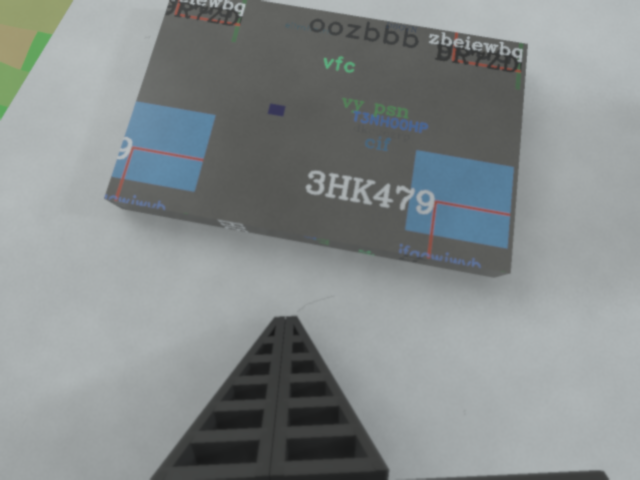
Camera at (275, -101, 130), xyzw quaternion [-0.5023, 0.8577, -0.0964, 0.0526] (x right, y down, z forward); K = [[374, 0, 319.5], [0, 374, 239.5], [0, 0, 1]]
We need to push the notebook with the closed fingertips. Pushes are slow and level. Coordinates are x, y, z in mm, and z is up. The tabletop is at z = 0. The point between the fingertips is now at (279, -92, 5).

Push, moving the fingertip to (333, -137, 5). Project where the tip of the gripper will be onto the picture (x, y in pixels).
(325, 132)

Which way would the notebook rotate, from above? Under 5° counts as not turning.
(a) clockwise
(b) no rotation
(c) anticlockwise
b
